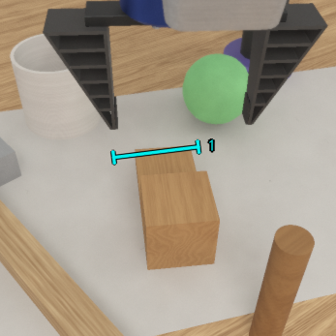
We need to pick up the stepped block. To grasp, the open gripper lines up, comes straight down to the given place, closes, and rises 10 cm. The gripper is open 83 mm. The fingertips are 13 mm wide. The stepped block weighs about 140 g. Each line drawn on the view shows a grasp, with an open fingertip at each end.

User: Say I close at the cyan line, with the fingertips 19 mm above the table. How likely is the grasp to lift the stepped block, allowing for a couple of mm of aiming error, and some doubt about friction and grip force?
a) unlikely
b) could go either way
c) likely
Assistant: a
